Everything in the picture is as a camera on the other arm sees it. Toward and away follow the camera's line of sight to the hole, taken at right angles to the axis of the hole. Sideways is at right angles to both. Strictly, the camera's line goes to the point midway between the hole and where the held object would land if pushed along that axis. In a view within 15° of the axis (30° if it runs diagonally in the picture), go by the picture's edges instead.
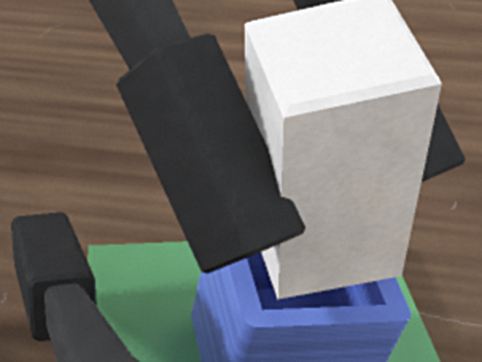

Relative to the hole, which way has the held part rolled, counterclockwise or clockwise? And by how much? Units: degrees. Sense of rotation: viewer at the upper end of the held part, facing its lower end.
2° counterclockwise

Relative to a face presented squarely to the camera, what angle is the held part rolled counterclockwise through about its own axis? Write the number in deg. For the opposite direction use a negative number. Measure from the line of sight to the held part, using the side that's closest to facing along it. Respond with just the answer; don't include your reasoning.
+21

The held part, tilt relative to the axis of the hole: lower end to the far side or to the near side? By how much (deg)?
8° to the far side

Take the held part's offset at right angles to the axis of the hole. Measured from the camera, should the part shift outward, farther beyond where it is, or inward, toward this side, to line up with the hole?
Outward

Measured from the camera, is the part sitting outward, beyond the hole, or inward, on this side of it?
Inward

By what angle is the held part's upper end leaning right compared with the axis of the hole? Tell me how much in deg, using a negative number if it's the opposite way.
-9

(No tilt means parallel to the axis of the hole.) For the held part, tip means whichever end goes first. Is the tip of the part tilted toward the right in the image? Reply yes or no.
yes

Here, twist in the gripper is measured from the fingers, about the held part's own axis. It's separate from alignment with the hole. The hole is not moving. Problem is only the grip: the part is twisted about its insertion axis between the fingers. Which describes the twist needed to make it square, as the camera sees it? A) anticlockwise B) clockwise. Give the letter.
A
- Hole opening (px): (307, 260)
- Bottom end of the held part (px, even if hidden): (320, 244)
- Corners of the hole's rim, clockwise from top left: (235, 220), (349, 215), (386, 304), (262, 310)
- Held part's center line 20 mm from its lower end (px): (330, 133)
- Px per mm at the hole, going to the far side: 5.6
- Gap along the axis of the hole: 4.8 mm
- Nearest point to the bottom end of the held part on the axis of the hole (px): (316, 235)
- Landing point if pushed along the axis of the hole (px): (311, 269)
